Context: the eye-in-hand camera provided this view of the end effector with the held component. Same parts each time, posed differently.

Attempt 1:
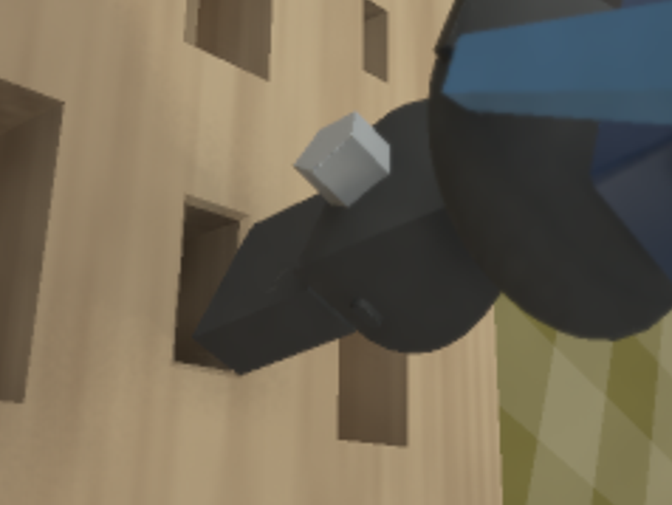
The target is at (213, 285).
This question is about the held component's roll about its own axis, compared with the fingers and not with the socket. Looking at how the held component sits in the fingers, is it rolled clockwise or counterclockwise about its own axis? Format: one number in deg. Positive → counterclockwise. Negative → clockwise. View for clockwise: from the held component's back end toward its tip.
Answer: -25
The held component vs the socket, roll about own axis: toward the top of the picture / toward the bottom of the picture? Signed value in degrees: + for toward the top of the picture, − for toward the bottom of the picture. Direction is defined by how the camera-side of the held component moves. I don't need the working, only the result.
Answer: +28
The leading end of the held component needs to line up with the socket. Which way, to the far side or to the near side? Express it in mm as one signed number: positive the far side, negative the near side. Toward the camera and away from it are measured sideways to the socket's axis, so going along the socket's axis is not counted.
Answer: -2.8
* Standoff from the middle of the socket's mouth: 1.6 mm

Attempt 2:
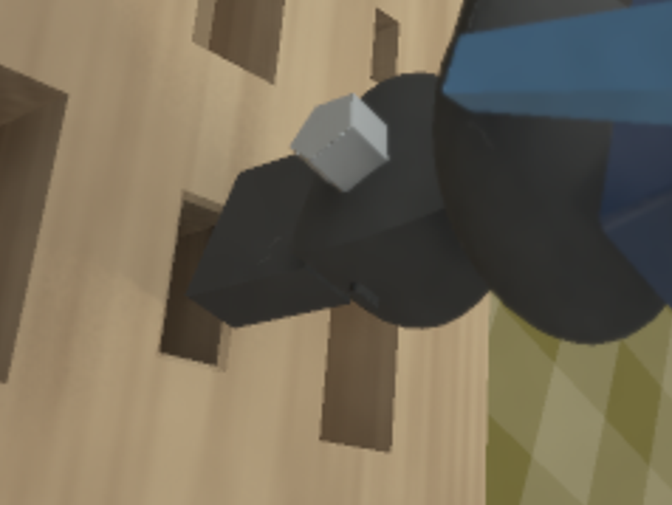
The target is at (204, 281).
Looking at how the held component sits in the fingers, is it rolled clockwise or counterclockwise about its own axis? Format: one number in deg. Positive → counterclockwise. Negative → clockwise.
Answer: -17
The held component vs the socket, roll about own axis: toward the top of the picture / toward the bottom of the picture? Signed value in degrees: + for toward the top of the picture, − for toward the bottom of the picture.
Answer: +17
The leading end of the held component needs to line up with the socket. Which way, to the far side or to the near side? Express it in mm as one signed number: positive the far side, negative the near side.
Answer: -2.4
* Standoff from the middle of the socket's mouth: 4.3 mm

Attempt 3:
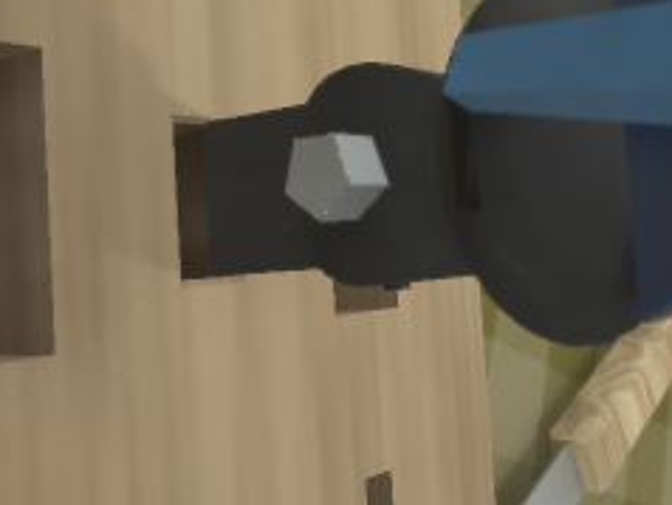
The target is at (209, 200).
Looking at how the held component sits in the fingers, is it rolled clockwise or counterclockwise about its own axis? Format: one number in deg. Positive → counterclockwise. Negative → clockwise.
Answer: +19
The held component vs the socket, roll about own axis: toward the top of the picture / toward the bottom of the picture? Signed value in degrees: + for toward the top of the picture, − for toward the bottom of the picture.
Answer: 0
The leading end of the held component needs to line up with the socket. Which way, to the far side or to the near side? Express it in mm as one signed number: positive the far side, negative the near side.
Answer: -0.3
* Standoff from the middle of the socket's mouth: 3.7 mm

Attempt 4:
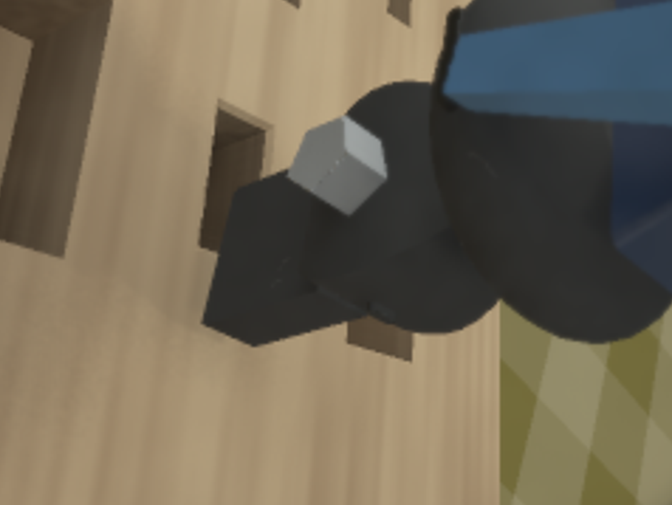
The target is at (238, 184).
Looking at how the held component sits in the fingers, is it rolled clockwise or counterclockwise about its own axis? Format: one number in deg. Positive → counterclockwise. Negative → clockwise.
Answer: -9
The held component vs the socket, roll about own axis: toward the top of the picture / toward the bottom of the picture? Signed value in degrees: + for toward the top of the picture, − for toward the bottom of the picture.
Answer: +8
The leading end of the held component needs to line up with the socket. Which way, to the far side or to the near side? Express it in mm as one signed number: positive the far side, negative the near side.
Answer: +6.9
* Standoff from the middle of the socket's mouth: 2.7 mm

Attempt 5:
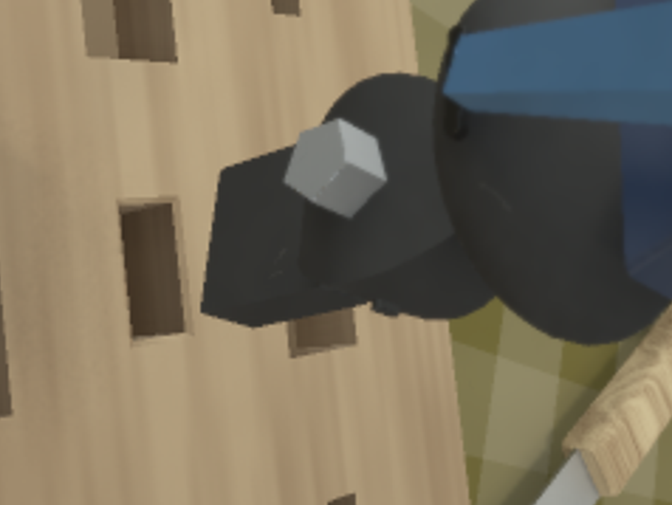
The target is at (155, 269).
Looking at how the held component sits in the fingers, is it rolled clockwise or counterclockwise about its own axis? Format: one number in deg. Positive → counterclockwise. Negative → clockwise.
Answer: 0
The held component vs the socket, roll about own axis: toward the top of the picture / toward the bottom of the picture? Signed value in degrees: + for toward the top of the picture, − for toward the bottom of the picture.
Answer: +20
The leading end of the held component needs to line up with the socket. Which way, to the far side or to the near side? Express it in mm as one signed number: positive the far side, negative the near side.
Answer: +5.8
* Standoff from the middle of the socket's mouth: 29.8 mm

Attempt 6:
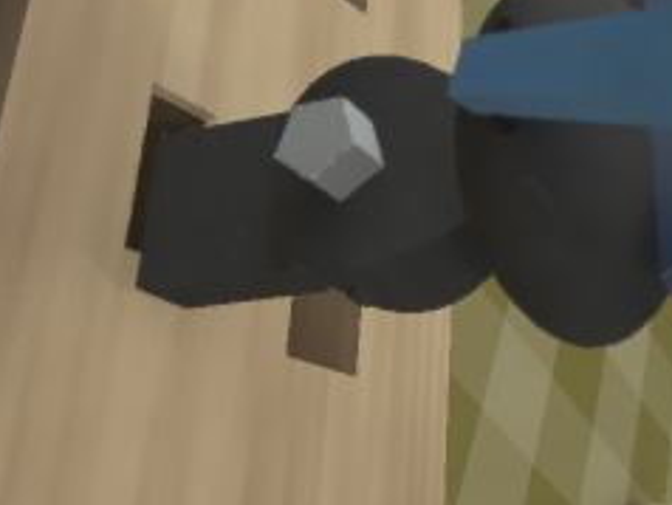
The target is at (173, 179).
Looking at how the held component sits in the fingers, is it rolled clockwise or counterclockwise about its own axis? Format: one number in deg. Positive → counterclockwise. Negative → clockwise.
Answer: 0
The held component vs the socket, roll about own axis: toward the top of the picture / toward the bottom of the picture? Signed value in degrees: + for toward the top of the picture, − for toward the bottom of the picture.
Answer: 0
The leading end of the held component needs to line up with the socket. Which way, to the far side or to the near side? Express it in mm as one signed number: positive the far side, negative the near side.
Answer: +3.4
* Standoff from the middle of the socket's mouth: 0.8 mm

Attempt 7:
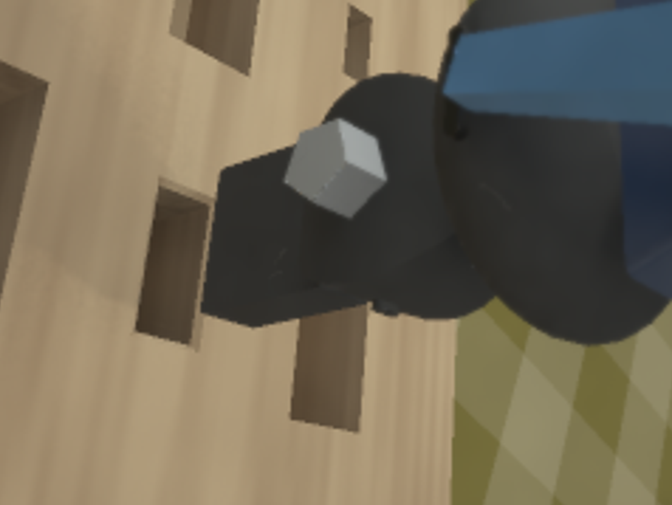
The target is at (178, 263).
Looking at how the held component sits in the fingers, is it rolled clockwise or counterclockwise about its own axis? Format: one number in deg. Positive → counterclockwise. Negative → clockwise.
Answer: 0
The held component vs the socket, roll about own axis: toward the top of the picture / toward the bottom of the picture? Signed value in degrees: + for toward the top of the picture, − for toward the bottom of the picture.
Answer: 0
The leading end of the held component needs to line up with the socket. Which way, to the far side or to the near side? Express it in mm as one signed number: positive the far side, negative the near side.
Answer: 0.0
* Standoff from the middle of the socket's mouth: 11.0 mm
